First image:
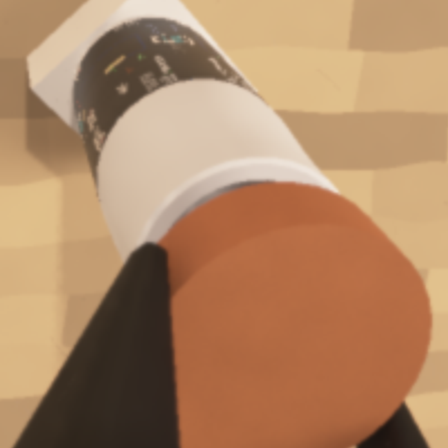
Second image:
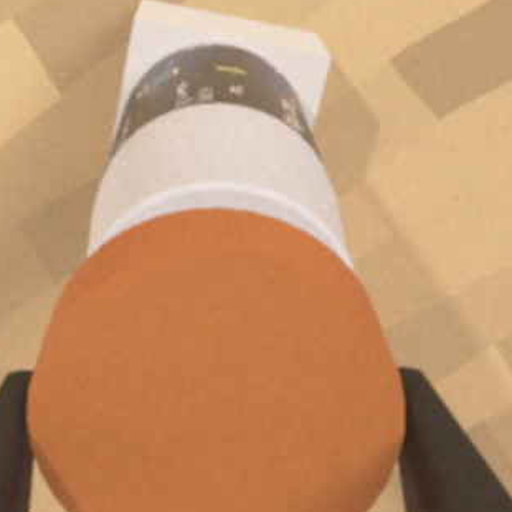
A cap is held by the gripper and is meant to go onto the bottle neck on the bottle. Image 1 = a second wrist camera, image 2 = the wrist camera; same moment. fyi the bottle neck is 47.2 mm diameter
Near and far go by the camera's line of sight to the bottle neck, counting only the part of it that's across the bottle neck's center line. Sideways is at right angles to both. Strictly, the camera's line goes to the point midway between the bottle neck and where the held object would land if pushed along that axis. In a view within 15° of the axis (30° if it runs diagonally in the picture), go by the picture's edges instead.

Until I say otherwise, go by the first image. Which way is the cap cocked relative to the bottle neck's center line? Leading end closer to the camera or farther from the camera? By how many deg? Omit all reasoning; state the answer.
0°

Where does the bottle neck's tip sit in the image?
(248, 267)

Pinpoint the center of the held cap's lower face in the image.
(263, 306)

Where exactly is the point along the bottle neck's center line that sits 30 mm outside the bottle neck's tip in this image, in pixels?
(298, 356)

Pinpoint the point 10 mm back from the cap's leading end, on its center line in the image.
(280, 337)

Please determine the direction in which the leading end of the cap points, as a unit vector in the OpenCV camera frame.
[-0.25, -0.43, 0.87]

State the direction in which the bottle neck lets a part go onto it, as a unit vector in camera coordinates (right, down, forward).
[-0.25, -0.43, 0.87]

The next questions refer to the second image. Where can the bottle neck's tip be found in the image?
(217, 319)

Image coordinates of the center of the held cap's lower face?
(212, 365)

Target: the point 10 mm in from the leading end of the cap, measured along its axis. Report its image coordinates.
(213, 399)

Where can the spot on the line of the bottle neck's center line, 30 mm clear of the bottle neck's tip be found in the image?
(220, 417)

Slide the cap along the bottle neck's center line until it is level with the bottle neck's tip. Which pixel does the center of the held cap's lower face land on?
(212, 323)

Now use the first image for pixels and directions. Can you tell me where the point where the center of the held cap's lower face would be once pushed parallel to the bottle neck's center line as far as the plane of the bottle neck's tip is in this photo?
(242, 268)

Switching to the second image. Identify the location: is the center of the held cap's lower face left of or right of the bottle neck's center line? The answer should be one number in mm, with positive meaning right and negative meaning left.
-1

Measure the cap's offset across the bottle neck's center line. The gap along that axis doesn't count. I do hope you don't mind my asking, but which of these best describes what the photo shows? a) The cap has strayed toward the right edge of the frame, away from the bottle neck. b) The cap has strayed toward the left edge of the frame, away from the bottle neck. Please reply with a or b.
b
